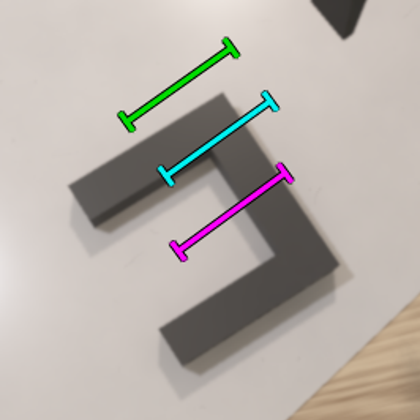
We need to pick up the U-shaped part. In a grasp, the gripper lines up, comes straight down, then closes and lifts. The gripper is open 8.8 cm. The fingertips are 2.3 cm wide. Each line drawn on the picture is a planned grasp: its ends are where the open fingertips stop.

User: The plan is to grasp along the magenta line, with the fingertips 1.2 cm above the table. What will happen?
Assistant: It's held firmly, and lifts cleanly.
